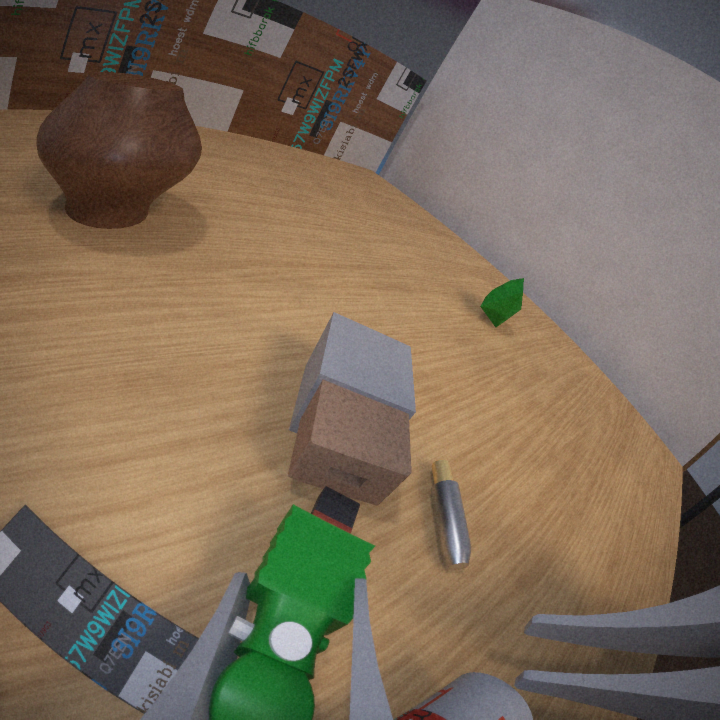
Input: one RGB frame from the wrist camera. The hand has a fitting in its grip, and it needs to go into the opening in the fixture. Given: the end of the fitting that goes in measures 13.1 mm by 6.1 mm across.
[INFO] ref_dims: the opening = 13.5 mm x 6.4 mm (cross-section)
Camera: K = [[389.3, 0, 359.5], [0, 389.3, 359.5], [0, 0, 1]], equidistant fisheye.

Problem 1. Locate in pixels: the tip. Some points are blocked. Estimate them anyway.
(339, 499)

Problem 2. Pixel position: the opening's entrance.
(345, 477)

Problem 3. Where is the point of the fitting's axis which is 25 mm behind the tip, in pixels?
(315, 559)

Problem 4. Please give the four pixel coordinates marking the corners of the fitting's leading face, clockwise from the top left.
(326, 486), (359, 503), (352, 511), (320, 494)

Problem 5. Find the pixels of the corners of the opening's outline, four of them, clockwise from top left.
(330, 466), (367, 479), (359, 488), (323, 476)

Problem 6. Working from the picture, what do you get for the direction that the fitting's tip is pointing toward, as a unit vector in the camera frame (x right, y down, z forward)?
[0.24, -0.46, 0.85]

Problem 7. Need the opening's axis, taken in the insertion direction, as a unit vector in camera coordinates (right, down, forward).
[0.06, -0.60, 0.80]

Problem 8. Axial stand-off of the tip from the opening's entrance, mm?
7 mm

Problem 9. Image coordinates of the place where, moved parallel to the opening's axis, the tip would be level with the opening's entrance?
(341, 482)

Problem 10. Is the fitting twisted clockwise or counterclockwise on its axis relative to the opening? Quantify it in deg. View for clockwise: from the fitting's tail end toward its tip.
counterclockwise, 1.1°

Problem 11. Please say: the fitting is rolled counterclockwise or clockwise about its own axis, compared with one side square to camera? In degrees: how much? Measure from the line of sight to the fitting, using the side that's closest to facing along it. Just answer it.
clockwise, 11.0°

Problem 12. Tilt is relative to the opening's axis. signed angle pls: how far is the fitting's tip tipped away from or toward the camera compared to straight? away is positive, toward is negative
+7.2°

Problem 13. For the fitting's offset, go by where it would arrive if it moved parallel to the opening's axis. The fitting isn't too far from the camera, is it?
Yes, it is.

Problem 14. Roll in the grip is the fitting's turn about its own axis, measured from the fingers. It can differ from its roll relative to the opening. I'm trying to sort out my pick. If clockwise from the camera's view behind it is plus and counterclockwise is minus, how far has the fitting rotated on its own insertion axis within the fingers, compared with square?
27.7°

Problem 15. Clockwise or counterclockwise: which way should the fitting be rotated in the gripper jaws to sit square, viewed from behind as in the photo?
Counterclockwise

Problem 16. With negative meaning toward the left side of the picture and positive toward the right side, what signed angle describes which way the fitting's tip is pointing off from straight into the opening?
+11.4°

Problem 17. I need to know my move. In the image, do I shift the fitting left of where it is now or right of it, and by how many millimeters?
Right of it, 1 mm

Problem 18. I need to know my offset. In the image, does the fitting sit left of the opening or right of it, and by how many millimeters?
Left of it, 1 mm
